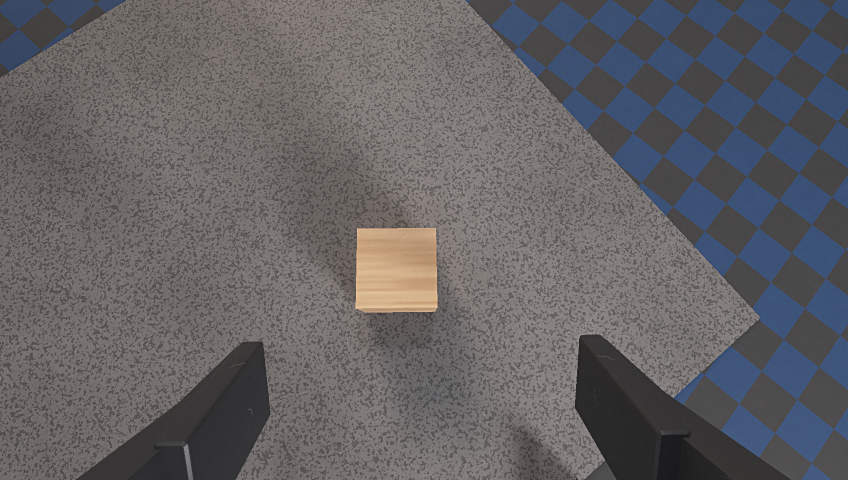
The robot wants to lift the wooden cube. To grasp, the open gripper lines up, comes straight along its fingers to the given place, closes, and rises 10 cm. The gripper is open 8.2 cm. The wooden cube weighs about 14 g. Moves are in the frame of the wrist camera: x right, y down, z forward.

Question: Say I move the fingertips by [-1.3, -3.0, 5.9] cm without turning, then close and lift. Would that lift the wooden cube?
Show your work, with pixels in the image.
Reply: Open fingertips: [287, 257] and [494, 253]
Their height above the table: 1.1 cm
Way in: clear.
The fingers overlap it by 2.4 cm from their tips.
Width at the pads: 2.8 cm
Once gripped, the pads press on it head-on.
Weight: about 14 g
Center of mass: [398, 272]
The pads can hold that.
Answer: Yes.

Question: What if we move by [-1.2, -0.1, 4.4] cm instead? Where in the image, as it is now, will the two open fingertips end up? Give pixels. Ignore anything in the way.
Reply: [277, 338] and [502, 333]

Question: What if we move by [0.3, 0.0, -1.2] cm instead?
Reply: [262, 394] and [606, 387]

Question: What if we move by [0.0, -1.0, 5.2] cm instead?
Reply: [315, 310] and [530, 306]

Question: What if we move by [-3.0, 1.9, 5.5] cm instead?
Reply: [240, 383] and [452, 379]

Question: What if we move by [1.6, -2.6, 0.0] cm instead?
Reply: [328, 279] and [637, 273]

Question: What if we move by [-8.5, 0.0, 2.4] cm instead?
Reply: [25, 355] and [283, 350]

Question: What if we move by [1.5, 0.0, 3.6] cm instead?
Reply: [348, 346] and [586, 342]
